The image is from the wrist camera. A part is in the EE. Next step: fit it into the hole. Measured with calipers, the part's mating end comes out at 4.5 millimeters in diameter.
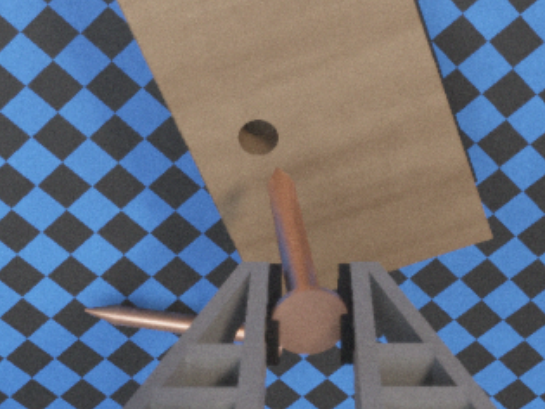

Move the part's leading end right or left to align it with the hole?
left
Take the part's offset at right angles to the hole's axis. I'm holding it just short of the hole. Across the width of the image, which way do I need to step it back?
To the left.
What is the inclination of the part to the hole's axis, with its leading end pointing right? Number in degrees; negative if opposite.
-5
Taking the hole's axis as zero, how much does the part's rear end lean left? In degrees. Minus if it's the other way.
-5
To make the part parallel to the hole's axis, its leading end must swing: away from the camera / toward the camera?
toward
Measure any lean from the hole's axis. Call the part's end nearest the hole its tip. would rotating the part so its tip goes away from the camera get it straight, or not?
no
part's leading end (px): (277, 168)
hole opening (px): (258, 137)
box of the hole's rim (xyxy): [238, 119, 278, 155]
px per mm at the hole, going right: 5.5
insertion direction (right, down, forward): [-0.04, -0.45, 0.89]
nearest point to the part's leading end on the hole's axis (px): (257, 170)
